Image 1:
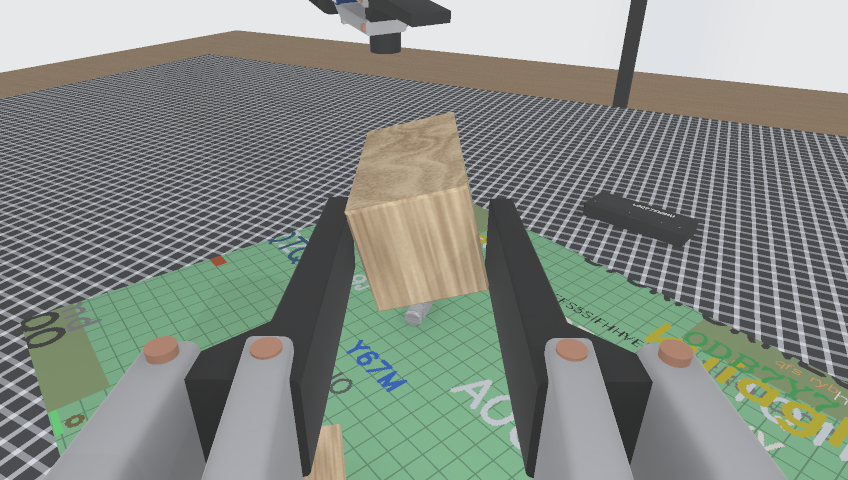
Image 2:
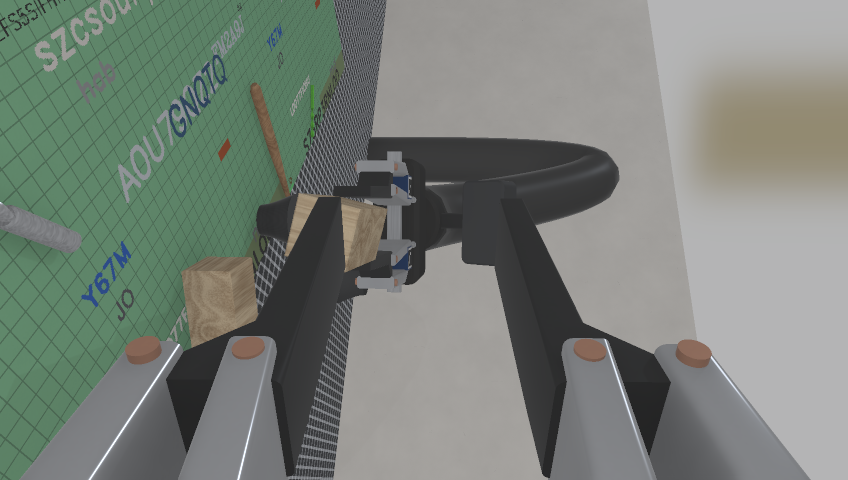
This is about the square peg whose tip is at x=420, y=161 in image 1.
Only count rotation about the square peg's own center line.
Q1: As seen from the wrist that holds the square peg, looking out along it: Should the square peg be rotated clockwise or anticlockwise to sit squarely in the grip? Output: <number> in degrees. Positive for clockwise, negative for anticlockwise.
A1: 14
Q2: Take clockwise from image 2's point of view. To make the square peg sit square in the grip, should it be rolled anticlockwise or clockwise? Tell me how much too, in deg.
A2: anticlockwise, 14 deg
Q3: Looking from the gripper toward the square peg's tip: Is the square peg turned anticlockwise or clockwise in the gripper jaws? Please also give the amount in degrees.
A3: anticlockwise, 14 deg
